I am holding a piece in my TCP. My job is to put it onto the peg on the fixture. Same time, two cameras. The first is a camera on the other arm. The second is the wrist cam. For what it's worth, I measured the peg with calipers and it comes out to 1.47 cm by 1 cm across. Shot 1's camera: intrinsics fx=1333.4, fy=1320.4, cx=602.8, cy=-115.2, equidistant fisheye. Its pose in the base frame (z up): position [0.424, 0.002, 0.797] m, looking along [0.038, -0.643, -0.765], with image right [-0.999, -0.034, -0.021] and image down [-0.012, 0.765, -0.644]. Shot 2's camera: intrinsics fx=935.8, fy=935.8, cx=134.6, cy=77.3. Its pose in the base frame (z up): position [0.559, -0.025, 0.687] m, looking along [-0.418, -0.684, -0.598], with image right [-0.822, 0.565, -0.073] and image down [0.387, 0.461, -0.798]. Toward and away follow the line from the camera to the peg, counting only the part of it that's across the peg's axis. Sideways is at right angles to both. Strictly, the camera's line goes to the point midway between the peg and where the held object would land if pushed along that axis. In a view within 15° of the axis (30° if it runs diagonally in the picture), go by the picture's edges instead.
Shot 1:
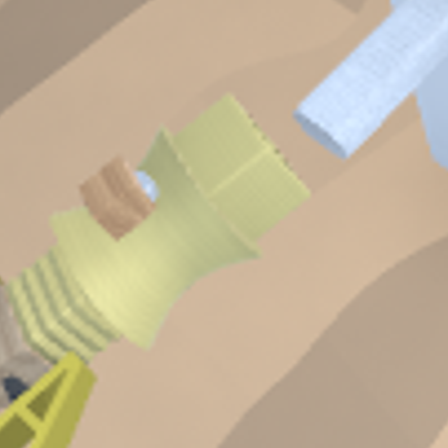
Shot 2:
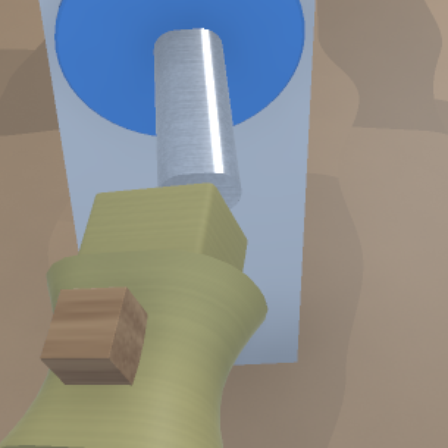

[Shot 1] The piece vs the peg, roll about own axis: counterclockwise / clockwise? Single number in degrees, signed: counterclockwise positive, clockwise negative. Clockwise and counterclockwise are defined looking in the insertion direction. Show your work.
Across its leading end, its midline runs from [247, 118] to [291, 167]
Matched to the peg, that would run from [253, 127] to [284, 158]
So it's rolled about 19° counterclockwise
=> +19

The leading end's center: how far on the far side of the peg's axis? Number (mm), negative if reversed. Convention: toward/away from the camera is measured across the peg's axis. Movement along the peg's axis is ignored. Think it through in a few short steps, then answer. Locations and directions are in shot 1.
Shot 1: leading end at [269, 143], peg at [319, 135]
Shot 2: leading end at [171, 217], peg at [199, 194]
Let g be the gap along the axis, d the offset away from shot 1's camera, and s the offset to the right in shot 1
s ≈ -5.9 mm
In shot 1 it looks 8.1 mm out along the axis: 0.97 g + 0.25 d = 8.1
In shot 2 it looks -4.9 mm across the axis (right is positive): -0.51 d + 0.86 s = -4.9
Solving: g = 8.4 mm, d = -0.3 mm
=> -0.3

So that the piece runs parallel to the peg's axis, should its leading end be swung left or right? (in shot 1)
left

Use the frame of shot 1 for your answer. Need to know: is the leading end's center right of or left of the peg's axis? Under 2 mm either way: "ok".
left

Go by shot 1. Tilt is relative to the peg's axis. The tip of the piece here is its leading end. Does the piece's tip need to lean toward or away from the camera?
It needs to lean away from the camera.

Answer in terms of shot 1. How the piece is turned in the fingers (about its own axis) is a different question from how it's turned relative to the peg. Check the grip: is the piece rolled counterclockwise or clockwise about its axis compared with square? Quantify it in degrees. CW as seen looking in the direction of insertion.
counterclockwise, 26 deg
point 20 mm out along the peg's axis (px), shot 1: [251, 205]
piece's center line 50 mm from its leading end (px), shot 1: [77, 298]
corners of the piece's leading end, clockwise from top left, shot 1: [227, 90], [270, 139], [313, 197], [268, 147]
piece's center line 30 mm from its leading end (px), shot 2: [133, 387]
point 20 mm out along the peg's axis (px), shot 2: [206, 282]
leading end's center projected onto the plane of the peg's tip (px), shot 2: [170, 182]
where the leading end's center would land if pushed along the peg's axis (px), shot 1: [298, 114]

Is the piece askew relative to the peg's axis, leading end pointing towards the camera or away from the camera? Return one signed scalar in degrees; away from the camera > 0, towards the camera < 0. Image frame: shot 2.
-10

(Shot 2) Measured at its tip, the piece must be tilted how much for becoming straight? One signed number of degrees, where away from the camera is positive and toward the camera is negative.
+10°
